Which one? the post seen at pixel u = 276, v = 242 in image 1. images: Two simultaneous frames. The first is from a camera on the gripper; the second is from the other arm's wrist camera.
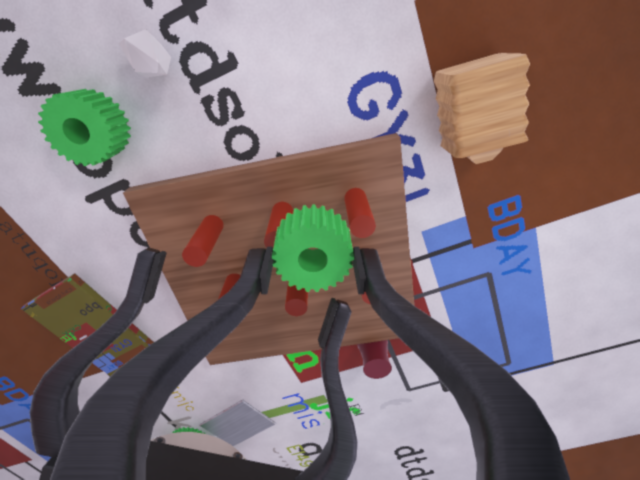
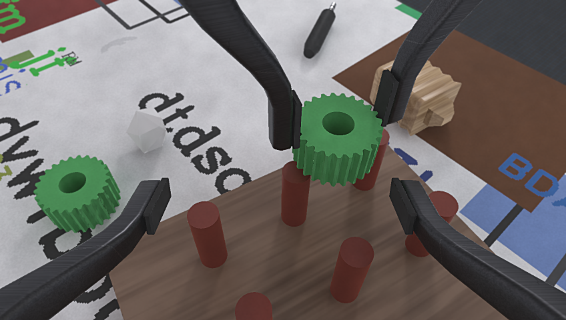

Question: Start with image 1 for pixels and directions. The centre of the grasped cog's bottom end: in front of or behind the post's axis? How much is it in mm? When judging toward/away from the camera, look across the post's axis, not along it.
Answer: in front, 4.3 mm
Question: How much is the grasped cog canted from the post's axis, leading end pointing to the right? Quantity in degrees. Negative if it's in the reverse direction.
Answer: 0
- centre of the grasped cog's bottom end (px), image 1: [313, 238]
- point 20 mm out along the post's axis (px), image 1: [270, 273]
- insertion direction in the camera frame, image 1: [0.00, -0.48, 0.88]
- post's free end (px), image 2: [296, 171]
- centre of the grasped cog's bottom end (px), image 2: [332, 152]
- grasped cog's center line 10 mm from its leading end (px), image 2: [336, 132]
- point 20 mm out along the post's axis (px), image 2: [299, 129]
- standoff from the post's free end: 1.5 mm
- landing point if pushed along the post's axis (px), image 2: [332, 155]
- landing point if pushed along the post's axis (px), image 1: [313, 236]
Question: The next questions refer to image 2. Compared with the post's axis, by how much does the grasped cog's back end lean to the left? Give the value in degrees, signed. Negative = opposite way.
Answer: -1
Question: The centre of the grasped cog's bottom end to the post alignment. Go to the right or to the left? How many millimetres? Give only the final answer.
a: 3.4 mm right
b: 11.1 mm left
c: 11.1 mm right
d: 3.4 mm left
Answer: b
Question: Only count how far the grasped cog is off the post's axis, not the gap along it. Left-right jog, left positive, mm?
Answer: 11.1 mm
